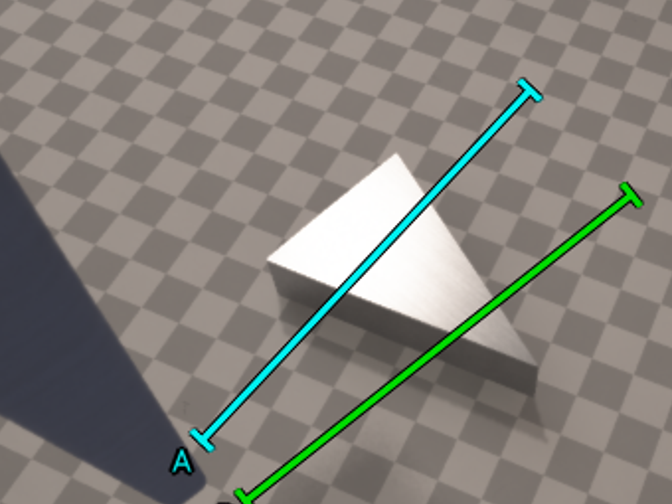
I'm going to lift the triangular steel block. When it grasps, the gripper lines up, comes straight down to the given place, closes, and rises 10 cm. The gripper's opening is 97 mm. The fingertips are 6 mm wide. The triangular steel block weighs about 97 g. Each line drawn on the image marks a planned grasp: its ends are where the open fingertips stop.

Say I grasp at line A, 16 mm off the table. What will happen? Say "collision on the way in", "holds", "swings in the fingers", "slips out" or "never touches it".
never touches it
